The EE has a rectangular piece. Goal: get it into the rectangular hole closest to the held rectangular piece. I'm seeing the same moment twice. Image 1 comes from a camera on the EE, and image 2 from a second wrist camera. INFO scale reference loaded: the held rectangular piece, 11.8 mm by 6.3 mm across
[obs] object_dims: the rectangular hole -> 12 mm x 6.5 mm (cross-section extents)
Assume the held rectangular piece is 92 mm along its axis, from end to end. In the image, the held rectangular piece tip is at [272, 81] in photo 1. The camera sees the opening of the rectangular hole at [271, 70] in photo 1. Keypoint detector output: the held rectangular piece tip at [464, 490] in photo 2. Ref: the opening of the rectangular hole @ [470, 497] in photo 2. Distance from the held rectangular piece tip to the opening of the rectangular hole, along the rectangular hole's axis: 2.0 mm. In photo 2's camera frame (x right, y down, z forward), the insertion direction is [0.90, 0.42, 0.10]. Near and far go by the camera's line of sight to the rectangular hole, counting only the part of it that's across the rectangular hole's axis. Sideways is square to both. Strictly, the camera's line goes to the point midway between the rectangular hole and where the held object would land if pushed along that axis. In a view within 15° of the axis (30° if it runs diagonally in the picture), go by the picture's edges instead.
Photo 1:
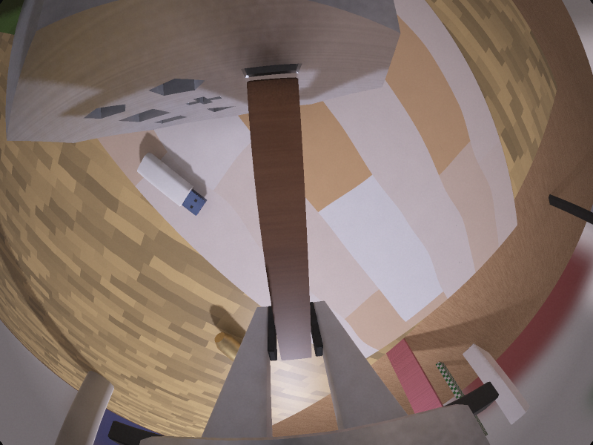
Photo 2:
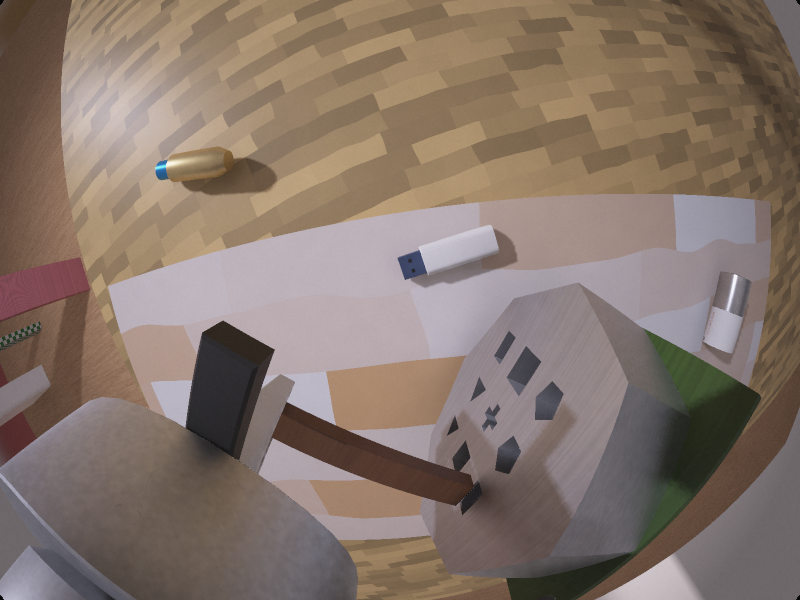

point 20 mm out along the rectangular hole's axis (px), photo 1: [279, 152]
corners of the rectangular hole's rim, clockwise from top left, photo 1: [243, 69], [299, 64], [296, 72], [246, 76]
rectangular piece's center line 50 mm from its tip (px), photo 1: [287, 266]
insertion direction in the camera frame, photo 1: [-0.08, -0.93, -0.36]
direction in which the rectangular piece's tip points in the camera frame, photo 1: [-0.06, -0.93, -0.36]
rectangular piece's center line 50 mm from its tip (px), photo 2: [334, 446]
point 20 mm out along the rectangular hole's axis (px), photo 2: [421, 485]
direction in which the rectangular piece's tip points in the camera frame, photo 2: [0.89, 0.44, 0.10]
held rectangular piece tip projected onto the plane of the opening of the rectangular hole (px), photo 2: [468, 491]
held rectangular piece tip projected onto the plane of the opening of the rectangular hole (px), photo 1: [271, 73]
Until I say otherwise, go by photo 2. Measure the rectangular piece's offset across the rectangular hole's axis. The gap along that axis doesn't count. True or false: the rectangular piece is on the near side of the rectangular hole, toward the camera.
False
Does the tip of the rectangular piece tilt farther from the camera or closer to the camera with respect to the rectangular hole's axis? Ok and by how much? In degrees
farther, 1°
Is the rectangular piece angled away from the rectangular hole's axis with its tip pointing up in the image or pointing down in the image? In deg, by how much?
down, 1°
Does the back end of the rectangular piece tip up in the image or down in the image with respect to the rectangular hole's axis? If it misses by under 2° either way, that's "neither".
neither
